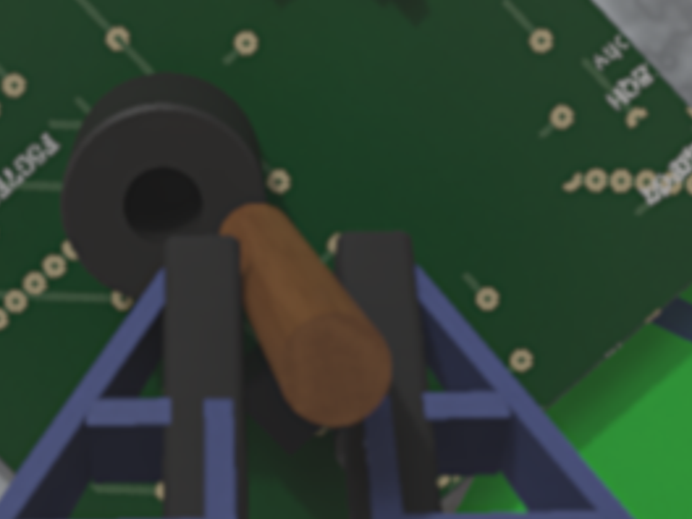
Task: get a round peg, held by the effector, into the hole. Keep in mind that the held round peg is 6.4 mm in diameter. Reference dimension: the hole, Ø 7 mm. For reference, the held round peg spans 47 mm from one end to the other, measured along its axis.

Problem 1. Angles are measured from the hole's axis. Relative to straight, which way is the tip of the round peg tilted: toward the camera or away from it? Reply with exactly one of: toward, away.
away
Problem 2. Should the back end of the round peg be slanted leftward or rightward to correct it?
It should be slanted leftward.
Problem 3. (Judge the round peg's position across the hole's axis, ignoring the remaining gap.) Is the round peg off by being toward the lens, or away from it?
Away from the lens, 1.0 mm.
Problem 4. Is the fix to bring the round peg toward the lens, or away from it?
Toward the lens, 1.0 mm.
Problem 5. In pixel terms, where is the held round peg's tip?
(256,242)
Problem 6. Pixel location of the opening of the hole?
(163,205)
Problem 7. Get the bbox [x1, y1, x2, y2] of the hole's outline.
[123, 166, 202, 244]
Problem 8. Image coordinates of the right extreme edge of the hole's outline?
(203,205)
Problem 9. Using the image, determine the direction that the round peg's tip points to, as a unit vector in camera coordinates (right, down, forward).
[-0.07, 0.01, 1.00]
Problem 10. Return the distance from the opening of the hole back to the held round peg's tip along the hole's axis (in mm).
7.7
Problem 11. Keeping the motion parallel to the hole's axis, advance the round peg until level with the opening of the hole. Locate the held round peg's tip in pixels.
(254,216)
